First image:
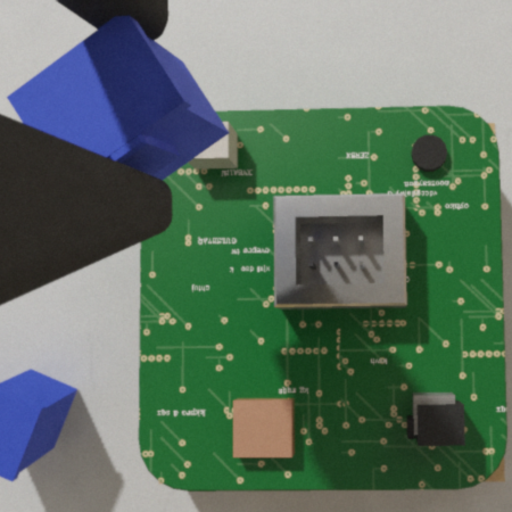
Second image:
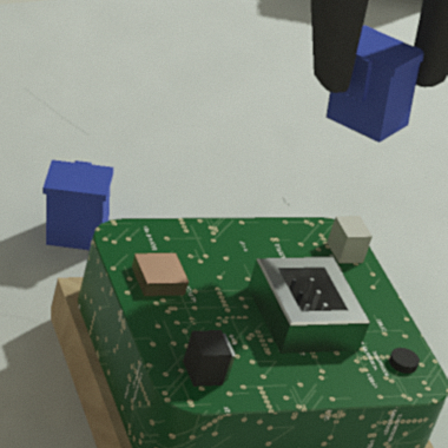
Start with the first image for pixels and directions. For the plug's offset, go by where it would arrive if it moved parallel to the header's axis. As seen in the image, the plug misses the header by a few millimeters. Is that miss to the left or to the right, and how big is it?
To the left, 20.8 mm
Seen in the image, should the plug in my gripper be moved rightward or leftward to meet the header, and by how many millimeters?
Rightward, 20.8 mm
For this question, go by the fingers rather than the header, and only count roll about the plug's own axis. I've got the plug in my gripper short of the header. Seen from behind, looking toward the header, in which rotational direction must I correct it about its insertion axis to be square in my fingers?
Clockwise
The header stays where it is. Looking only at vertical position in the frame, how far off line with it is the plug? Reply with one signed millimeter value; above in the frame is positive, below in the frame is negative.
+12.0 mm
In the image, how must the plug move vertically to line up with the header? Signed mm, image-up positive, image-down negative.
-12.0 mm
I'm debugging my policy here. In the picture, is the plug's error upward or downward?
Upward
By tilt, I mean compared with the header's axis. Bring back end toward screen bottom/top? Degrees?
Toward screen top, 6°
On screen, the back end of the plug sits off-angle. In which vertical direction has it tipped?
Down
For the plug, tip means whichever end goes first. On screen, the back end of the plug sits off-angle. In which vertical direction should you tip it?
Up
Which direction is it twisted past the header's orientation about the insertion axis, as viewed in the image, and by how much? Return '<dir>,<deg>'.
counterclockwise,32
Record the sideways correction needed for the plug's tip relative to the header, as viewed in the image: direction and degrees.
Left, 5°
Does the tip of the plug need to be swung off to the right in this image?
No.
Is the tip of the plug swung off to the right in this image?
Yes.
